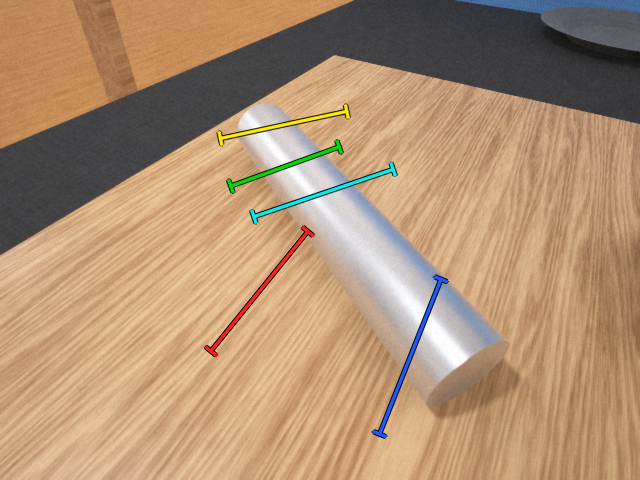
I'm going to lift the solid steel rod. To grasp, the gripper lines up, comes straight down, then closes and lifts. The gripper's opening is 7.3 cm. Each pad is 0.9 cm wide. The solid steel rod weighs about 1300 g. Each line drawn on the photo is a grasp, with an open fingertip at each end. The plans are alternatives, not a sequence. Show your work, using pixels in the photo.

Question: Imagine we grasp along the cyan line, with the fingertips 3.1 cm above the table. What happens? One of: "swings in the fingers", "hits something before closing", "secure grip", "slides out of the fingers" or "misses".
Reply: Open fingertips: (253, 216) and (393, 169)
Way in: clear.
The fingers overlap it by 0.2 cm from their tips.
They meet a corner or a slope.
That's too steep for friction to hold.
Answer: slides out of the fingers

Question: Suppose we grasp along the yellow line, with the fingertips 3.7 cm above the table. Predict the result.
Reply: Open fingertips: (220, 138) and (346, 111)
Way in: clear.
Between the pads: nothing. They close 0.3 cm short of it.
Answer: The fingers miss it, and close on air.
